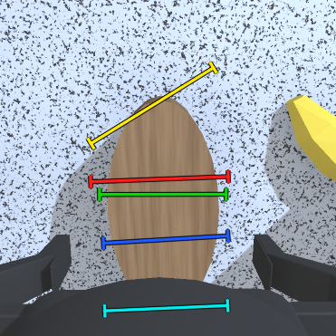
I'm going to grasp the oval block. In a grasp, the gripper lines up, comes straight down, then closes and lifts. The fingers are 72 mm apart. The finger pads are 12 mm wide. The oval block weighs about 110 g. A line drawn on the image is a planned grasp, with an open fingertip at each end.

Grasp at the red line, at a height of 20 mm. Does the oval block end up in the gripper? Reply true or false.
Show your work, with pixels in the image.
Open fingertips: (90, 181) and (228, 176)
Way in: clear.
The fingers overlap it by 18 mm from their tips.
Width at the pads: 52 mm
Once gripped, the pads press on it head-on.
Weight: about 110 g
Center of mass: (163, 201), 12 mm horizontally from the middle of where it's gripped
The pads can hold that.
Answer: true
